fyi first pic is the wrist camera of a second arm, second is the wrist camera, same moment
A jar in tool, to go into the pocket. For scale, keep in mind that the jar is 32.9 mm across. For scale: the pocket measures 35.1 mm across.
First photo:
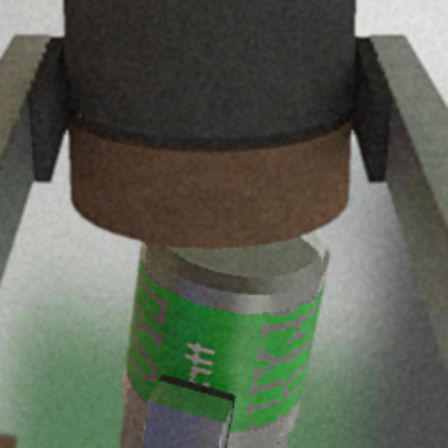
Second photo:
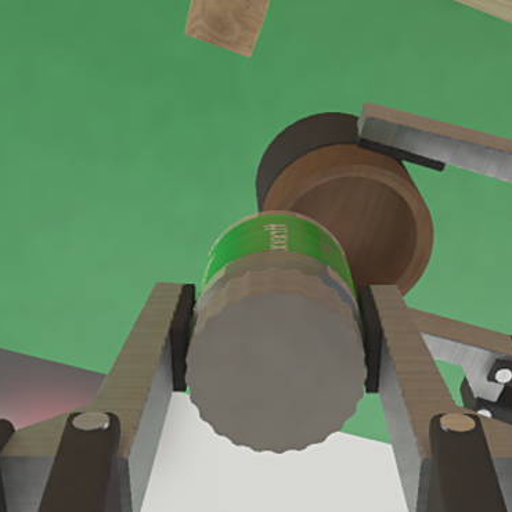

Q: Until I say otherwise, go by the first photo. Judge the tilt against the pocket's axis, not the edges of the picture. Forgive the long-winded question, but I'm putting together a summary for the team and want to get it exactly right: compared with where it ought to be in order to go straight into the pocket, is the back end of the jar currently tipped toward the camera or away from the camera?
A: Away

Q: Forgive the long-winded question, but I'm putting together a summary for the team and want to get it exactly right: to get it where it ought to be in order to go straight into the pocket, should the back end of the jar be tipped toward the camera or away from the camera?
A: Toward

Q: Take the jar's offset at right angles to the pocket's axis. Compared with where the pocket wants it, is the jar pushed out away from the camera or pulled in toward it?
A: Pushed out

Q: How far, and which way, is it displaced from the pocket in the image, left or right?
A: 5 mm right

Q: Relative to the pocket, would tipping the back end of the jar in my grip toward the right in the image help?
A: Yes

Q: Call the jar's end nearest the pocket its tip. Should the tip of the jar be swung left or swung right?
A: It should be swung left.
